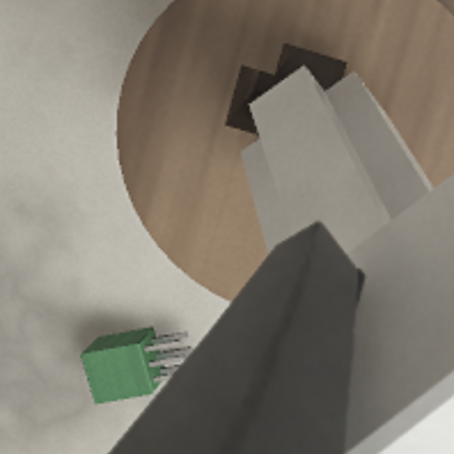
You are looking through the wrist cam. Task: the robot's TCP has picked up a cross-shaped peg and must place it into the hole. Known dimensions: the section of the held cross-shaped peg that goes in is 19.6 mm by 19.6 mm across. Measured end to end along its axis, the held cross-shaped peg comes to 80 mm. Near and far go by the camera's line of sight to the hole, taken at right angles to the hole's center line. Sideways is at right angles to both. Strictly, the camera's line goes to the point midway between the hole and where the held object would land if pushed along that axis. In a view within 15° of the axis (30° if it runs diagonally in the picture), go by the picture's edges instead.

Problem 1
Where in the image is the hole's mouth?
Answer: (297, 114)
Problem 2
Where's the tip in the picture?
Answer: (315, 131)
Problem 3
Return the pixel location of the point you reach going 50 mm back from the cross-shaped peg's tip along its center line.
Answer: (399, 318)
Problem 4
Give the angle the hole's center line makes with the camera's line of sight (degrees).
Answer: 19 degrees
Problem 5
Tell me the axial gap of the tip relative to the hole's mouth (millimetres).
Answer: 5.0 mm
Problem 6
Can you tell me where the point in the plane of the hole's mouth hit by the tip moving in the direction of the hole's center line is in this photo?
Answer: (320, 121)
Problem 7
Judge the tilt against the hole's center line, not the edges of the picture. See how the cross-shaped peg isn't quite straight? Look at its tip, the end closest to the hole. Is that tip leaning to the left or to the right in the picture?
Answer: Left
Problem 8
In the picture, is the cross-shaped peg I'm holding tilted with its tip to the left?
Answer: Yes
